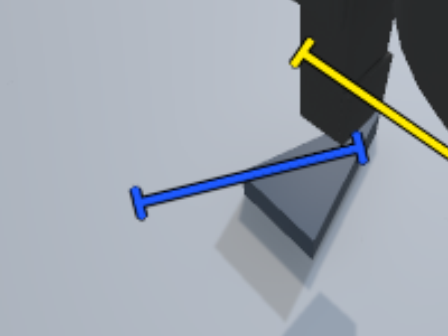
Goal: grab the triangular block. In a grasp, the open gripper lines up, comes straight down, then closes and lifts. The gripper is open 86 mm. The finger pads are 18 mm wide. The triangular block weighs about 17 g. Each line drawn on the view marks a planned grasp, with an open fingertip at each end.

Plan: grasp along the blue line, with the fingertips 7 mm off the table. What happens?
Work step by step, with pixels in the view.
Open fingertips: (138, 203) and (359, 147)
Way in: a finger hits the triangular block at (365, 139).
Answer: A finger hits the triangular block on the way in.
